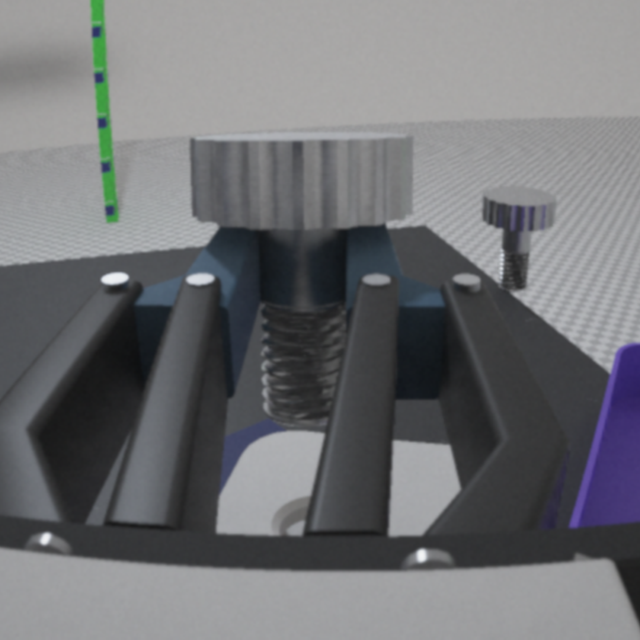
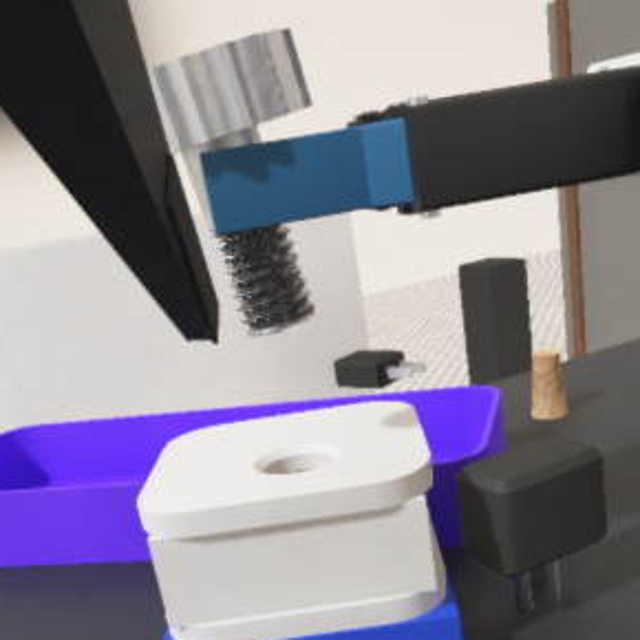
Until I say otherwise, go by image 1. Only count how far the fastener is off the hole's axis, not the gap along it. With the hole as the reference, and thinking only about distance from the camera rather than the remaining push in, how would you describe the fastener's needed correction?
Further from the camera
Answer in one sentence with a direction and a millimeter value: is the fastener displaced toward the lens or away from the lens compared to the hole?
It is displaced 2.2 mm toward the lens.
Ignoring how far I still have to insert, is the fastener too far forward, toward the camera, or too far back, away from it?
It's too far forward.
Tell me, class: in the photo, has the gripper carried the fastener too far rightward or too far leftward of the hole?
It has carried it too far leftward.
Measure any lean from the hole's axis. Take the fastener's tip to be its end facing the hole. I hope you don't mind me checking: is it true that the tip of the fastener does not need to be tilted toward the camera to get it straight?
Yes
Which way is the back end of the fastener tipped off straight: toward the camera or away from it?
The back end is tipped away from the camera.
